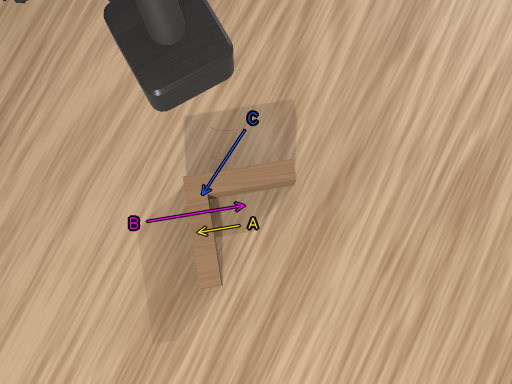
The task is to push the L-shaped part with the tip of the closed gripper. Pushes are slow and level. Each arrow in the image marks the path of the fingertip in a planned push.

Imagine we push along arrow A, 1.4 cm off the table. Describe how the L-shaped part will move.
It slides, and turns clockwise by about 10° (seen from above).
